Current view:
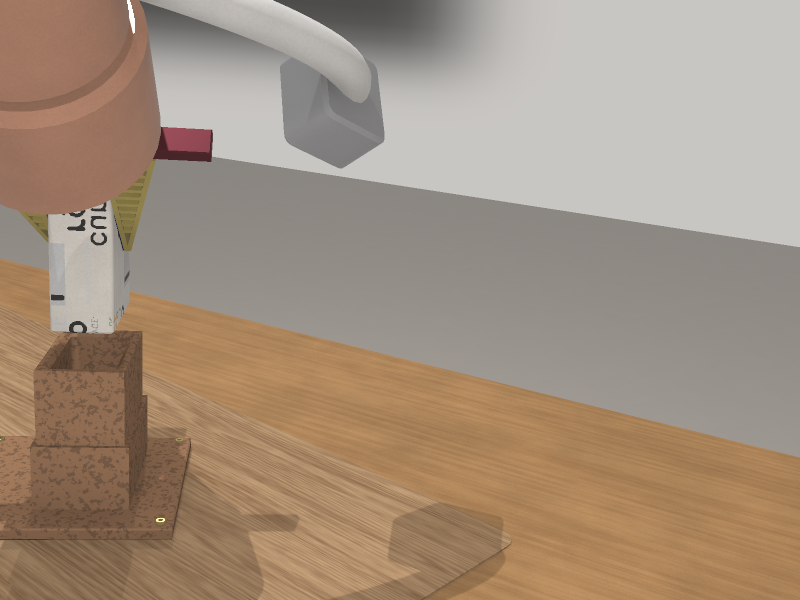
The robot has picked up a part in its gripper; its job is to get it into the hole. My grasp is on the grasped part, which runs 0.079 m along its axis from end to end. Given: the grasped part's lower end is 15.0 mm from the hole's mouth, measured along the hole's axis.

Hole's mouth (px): [91, 349]
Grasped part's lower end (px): [92, 317]
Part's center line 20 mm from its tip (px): [91, 273]
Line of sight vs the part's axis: 73 degrees
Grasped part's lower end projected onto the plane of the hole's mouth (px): [92, 349]
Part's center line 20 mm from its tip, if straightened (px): [91, 273]
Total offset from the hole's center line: 0.4 mm
